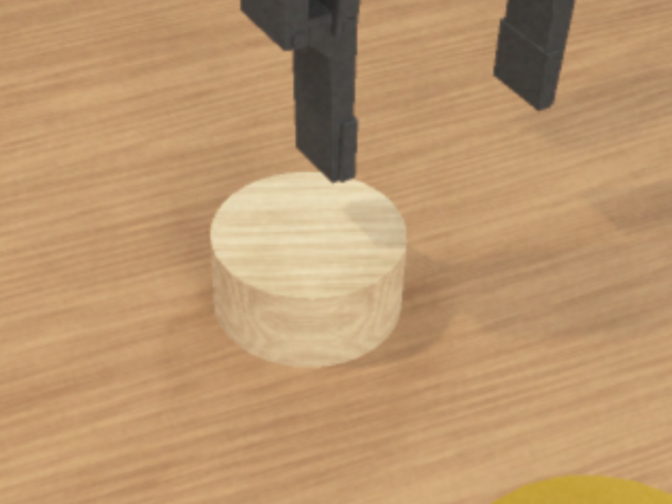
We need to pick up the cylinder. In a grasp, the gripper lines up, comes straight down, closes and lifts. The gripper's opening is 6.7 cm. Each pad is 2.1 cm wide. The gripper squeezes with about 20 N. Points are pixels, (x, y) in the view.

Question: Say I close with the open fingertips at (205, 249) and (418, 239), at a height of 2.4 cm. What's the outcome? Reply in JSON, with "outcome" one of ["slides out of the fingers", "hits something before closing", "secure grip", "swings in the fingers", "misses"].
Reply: {"outcome": "secure grip"}
